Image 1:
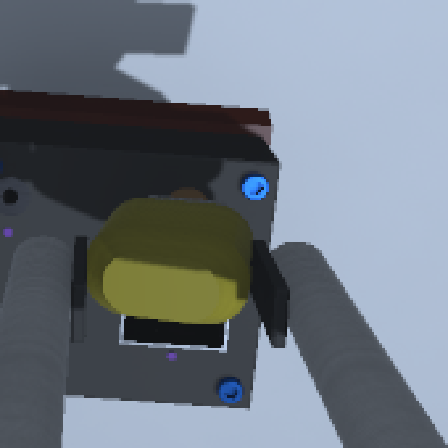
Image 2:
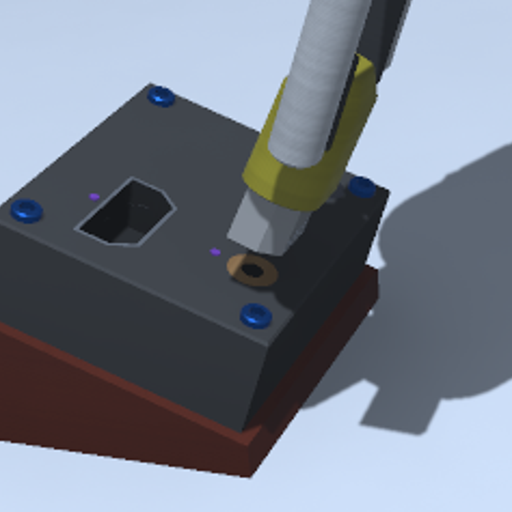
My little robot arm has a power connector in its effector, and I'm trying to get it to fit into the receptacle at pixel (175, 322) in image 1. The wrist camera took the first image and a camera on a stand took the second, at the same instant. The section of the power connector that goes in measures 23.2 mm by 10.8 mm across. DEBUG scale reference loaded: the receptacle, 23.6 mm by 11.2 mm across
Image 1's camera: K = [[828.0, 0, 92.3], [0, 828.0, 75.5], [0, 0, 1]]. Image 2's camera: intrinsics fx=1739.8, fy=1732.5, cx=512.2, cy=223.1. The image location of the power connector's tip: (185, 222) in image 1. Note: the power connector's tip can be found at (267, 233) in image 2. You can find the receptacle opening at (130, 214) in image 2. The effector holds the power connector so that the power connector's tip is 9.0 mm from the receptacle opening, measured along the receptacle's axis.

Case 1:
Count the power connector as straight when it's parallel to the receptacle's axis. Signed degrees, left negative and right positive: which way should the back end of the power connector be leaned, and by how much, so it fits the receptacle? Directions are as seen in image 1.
+11°
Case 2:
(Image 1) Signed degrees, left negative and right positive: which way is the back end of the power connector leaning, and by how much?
-11°
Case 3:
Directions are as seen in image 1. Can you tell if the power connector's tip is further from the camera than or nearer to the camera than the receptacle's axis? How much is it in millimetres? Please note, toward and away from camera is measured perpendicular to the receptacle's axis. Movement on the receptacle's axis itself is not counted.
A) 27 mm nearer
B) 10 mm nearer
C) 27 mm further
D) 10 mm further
A
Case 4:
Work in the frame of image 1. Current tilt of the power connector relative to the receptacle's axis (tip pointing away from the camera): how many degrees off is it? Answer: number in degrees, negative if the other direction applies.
7
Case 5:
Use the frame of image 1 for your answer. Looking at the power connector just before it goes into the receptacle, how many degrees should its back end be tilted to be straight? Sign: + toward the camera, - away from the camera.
-7°
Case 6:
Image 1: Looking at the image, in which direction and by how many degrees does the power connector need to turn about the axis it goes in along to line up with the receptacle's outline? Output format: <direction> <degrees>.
clockwise 3
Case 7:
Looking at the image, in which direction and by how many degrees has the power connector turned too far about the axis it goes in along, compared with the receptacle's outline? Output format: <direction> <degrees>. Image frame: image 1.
counterclockwise 3
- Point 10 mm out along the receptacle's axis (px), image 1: (179, 344)
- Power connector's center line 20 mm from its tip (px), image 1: (173, 252)
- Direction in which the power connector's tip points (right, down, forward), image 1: [0.22, -0.12, 0.97]
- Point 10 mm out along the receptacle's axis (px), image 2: (140, 174)
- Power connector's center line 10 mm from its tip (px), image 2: (286, 190)
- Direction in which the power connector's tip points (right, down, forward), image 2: [-0.42, 0.85, 0.32]
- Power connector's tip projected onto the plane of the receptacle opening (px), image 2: (256, 268)
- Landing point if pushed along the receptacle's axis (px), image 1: (181, 207)
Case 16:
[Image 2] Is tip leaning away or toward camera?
toward
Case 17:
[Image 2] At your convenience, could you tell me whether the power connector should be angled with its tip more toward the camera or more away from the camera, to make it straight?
Away
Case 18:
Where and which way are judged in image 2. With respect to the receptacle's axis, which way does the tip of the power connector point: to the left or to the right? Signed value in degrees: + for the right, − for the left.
-7
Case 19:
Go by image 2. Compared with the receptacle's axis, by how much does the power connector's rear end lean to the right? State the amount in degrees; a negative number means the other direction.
7
